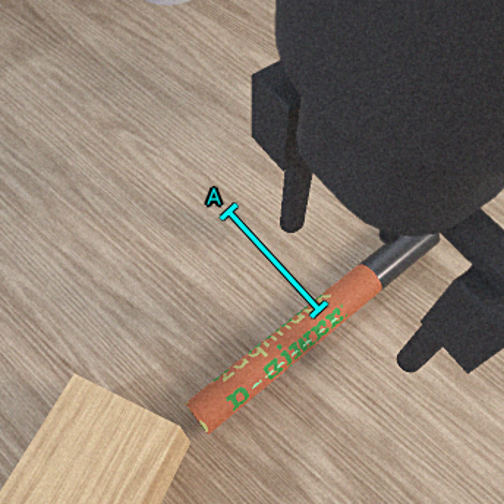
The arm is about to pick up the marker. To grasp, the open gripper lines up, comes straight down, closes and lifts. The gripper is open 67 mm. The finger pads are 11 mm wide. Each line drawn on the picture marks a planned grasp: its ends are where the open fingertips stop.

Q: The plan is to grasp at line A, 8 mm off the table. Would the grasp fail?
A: Yes
